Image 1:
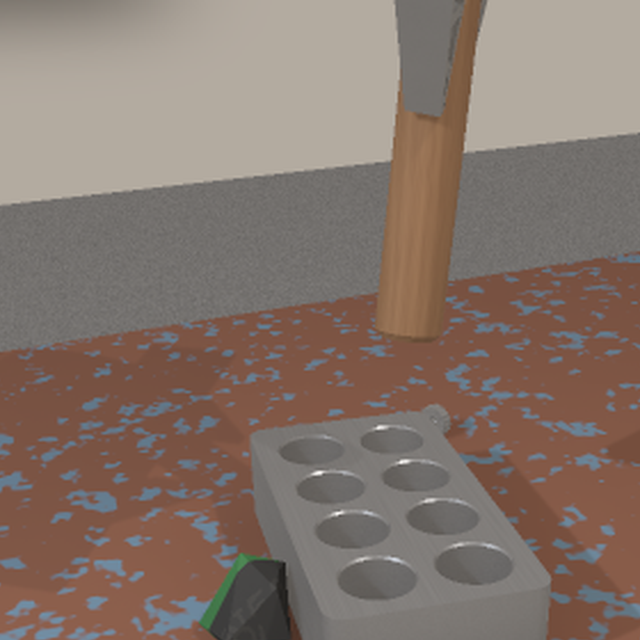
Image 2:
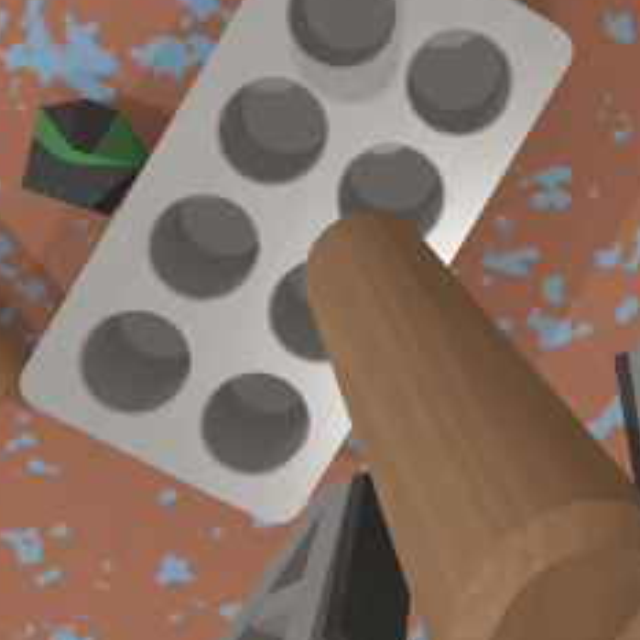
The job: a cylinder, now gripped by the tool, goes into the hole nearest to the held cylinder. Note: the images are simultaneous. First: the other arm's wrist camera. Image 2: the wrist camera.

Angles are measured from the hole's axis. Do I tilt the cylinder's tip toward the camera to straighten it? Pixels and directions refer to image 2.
Yes.
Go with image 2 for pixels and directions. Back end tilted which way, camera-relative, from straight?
Toward the camera.
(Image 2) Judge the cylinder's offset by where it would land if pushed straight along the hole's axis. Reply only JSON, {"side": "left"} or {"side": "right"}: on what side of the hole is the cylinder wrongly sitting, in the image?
{"side": "left"}
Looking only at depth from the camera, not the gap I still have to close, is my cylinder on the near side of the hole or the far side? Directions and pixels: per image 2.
It's on the near side.
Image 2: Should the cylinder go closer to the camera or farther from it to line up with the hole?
Farther
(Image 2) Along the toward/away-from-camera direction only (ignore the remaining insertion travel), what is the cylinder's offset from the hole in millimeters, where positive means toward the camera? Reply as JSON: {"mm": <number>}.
{"mm": 1.0}
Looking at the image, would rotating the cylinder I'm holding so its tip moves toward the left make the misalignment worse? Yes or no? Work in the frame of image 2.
Yes
